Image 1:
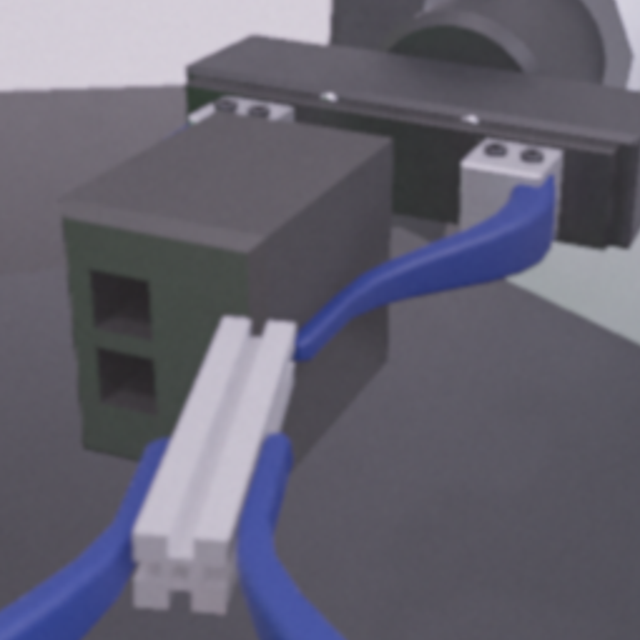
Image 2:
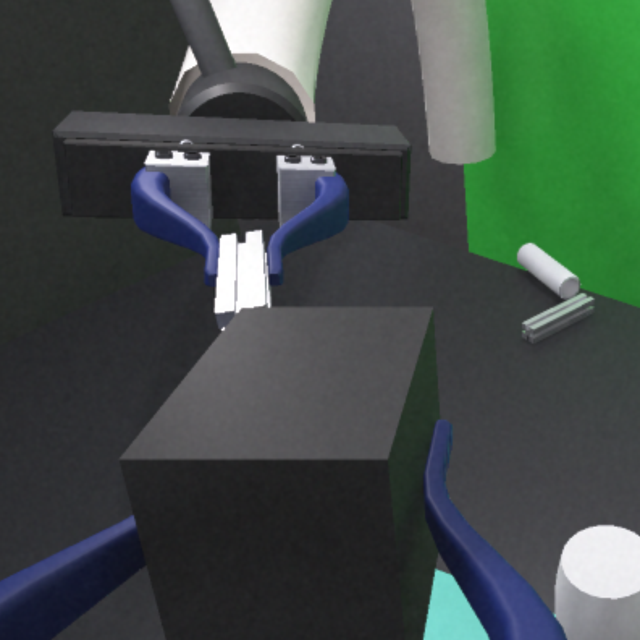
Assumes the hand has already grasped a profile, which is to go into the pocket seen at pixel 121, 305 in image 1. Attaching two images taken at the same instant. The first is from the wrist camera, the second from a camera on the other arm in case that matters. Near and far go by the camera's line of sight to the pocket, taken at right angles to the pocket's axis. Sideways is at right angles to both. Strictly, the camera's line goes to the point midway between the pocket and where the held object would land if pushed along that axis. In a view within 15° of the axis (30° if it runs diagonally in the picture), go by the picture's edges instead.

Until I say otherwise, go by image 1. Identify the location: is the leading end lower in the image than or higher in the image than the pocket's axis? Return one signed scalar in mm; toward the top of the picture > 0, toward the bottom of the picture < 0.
-18.4
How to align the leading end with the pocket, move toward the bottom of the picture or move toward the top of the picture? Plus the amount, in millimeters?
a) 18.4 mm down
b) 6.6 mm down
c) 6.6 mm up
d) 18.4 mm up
d
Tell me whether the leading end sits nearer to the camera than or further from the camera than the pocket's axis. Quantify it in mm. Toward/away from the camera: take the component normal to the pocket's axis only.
24.5 mm nearer
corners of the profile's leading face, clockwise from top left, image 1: (224, 317), (294, 323), (292, 384), (223, 378)
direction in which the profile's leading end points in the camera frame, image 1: [-0.01, -0.42, 0.91]
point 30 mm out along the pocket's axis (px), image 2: (405, 312)
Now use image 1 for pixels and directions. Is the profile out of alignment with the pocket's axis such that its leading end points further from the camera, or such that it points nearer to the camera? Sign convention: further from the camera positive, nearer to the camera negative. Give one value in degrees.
13.0
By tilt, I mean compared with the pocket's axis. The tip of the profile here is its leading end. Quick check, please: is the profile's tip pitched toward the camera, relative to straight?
No
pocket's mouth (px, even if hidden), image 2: (382, 375)
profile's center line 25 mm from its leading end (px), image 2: (245, 286)
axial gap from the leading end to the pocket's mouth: 11.7 mm
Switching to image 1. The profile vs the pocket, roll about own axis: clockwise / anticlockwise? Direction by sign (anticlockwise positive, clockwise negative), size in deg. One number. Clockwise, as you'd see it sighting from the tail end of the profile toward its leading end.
-3.0
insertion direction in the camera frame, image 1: [0.30, -0.38, 0.88]
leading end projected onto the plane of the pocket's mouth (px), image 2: (225, 356)
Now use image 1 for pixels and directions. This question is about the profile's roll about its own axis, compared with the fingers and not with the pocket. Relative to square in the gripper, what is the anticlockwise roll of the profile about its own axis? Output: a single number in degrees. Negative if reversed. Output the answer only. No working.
-9.4
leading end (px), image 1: (258, 351)
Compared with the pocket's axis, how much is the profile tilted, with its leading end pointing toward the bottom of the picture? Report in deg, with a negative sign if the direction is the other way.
-12.7
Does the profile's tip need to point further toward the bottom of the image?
Yes
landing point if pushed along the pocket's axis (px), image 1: (295, 317)
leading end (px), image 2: (245, 330)
